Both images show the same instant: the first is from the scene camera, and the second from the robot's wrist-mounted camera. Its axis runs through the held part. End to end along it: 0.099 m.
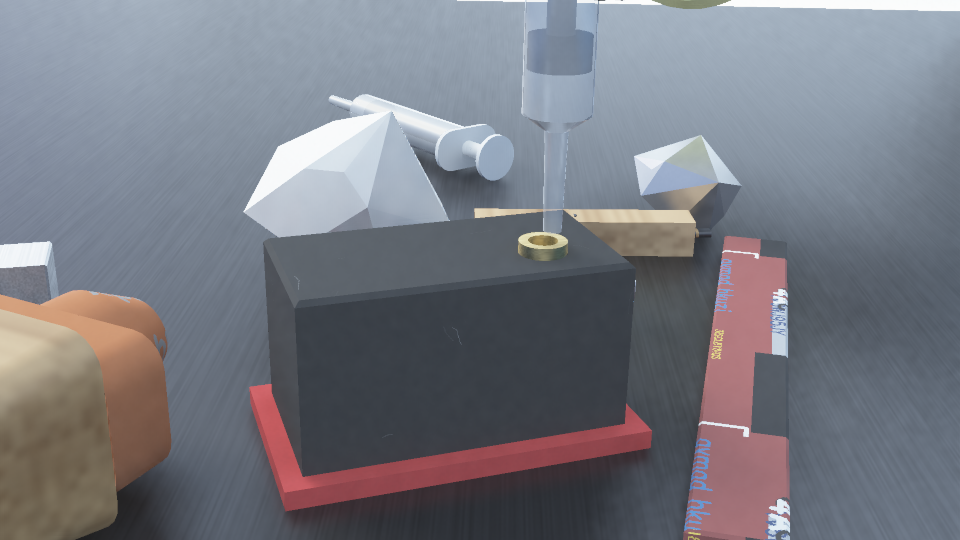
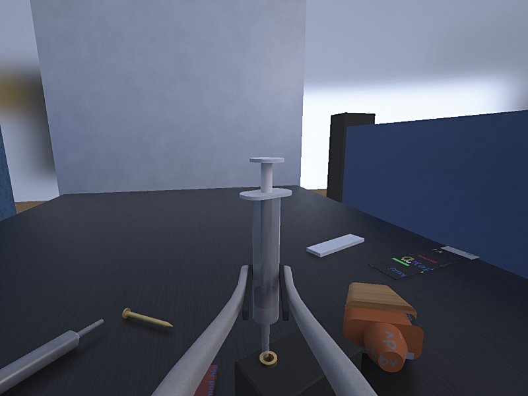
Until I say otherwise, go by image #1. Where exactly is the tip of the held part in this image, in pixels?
(552, 230)
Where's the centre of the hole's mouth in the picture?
(543, 240)
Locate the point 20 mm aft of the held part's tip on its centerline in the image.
(556, 123)
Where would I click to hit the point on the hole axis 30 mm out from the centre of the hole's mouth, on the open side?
(549, 78)
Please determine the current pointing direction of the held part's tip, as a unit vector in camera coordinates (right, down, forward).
[-0.02, 0.93, 0.37]
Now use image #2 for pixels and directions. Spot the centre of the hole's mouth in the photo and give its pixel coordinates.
(268, 357)
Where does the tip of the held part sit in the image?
(265, 354)
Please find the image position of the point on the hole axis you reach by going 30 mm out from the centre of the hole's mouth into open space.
(268, 304)
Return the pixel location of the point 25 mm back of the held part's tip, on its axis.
(265, 310)
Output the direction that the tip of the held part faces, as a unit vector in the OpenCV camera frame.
[0.00, 0.98, 0.20]
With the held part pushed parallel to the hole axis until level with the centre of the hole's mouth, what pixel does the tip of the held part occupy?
(265, 358)
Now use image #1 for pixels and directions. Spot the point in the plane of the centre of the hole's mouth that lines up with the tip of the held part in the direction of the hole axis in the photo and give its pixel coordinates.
(551, 240)
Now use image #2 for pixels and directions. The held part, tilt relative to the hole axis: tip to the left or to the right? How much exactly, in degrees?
0°
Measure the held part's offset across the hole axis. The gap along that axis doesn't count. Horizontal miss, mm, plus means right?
-1.6 mm
